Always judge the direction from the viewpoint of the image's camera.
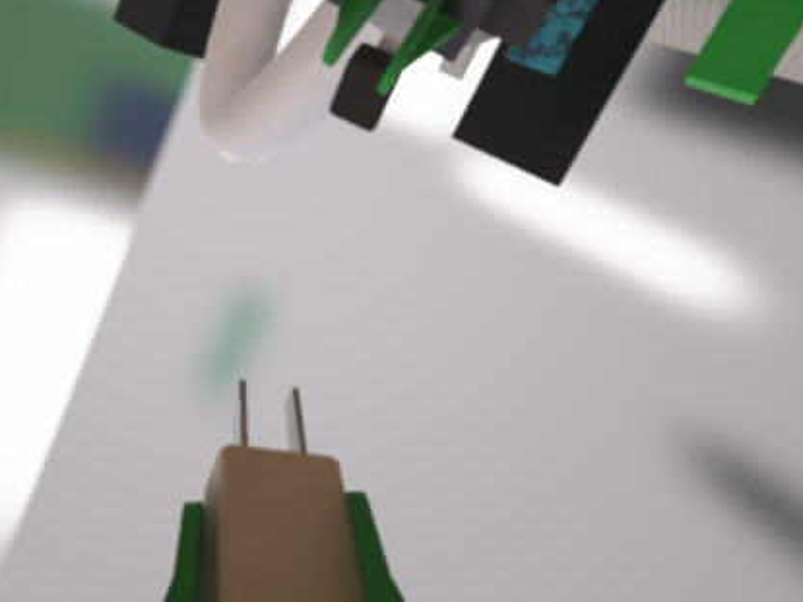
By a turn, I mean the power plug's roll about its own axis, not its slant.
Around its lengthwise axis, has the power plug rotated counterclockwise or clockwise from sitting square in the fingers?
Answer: clockwise

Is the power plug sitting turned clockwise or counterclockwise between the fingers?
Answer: clockwise
